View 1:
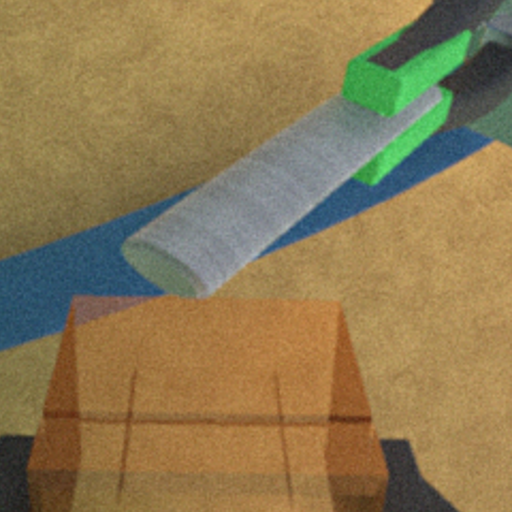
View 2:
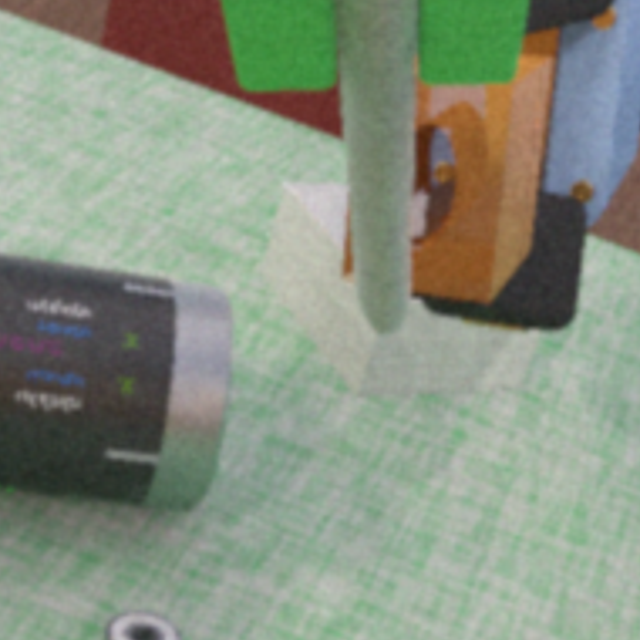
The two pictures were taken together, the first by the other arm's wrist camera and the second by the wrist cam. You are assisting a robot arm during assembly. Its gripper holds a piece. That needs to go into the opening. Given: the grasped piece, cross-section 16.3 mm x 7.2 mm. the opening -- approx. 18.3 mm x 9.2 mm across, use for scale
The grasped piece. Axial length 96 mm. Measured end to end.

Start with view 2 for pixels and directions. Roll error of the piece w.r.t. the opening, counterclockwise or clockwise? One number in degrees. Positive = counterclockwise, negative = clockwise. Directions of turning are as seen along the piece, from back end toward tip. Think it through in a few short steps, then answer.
Across its tip, its midline runs from [363, 280] to [401, 277]
Matched to the opening, that would run from [363, 276] to [401, 281]
So it's rolled about 14° counterclockwise
Final answer: 14
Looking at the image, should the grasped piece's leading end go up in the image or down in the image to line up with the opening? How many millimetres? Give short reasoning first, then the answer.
Tip at [382, 278], opening at [424, 186]
Gap along the axis ≈ 29.4 mm
Pushed straight in, it lands at [430, 233]
Its miss has a component of 46.8 px down in the image
Scale that way ≈ 6.75 px/mm
Offset = 46.8 / 6.75 = 6.9 mm
Final answer: 6.9 mm up
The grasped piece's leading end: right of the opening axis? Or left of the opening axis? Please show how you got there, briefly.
Tip at [382, 278], opening at [424, 186]
Gap along the axis ≈ 29.4 mm
Pushed straight in, it lands at [430, 233]
Its miss has a component of 6.9 px right
Scale that way ≈ 6.66 px/mm
Offset = 6.9 / 6.66 = 1.0 mm
Final answer: Right
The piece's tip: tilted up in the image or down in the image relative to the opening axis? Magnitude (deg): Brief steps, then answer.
Tip at [382, 278]
50 mm back along its center line: [378, 119]
If it were straight, that would be at [265, 389]
The difference has a component of 256.0 px up in the image
At about 9.54 px/mm, that's 256.0 / 9.54 = 26.8 mm
Its back end leans asin(26.8 / 50) = 32° that way, so its tip points down in the image
Final answer: 32° down
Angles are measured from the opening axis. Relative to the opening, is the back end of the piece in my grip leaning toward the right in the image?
Yes
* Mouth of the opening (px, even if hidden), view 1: [205, 380]
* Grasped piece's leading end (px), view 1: [159, 273]
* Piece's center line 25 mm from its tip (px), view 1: [246, 206]
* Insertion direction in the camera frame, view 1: [-0.01, 0.53, -0.85]
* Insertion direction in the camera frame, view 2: [0.25, -0.32, 0.92]
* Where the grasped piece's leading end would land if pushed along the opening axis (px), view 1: [150, 368]
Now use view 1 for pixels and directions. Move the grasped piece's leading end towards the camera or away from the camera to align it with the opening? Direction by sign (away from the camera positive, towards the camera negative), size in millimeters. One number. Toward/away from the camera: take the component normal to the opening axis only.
1.4
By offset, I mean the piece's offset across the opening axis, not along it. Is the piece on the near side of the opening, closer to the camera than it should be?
Yes
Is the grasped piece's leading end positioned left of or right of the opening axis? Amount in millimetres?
6.9 mm left
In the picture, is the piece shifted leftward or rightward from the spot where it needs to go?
It's shifted leftward.
